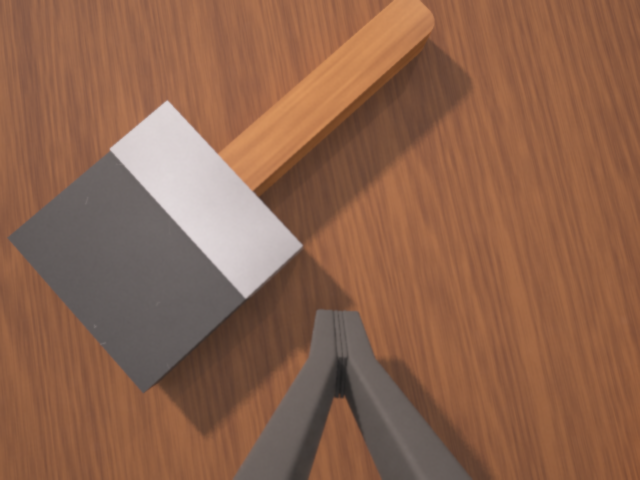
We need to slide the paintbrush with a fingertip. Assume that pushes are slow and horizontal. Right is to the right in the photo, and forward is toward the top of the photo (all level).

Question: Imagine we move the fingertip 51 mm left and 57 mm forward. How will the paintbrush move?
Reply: It slides along with almost no turn.

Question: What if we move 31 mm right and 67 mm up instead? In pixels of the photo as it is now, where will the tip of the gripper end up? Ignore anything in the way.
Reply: (551, 383)

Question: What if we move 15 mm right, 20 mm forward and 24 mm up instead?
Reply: (393, 270)

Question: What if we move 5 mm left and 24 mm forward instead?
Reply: (320, 259)
